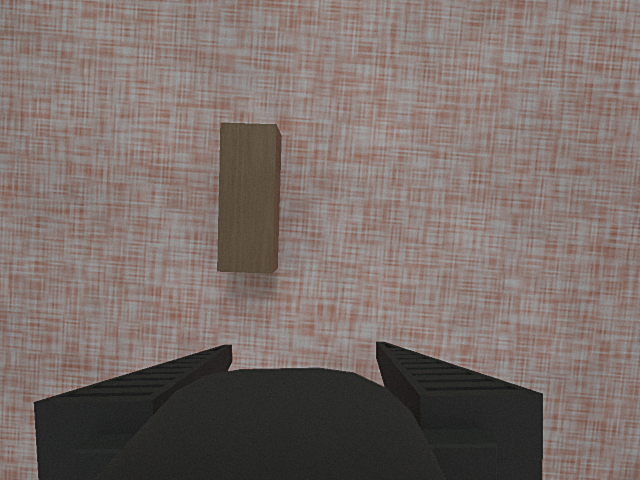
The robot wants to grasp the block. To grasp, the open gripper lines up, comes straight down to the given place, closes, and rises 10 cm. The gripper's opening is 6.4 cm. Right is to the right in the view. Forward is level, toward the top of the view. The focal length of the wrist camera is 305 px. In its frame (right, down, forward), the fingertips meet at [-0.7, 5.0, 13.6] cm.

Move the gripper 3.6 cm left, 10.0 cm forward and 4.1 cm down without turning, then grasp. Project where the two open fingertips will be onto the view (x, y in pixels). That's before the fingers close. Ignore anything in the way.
[187, 149] and [300, 146]

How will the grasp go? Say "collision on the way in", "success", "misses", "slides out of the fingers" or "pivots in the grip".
success

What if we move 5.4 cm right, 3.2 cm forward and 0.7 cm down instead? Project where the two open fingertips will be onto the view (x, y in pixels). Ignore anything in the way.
[351, 279] and [490, 276]

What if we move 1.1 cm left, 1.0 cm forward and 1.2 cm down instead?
[217, 321] and [349, 318]

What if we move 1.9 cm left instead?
[190, 352] and [333, 350]

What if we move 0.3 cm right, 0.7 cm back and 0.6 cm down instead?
[241, 362] and [379, 360]

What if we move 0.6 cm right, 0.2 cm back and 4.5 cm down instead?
[265, 325] and [373, 323]

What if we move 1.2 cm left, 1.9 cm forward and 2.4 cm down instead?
[221, 297] and [344, 294]

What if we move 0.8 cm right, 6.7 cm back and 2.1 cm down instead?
[260, 463] and [383, 461]

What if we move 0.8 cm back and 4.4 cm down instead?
[254, 335] and [363, 333]
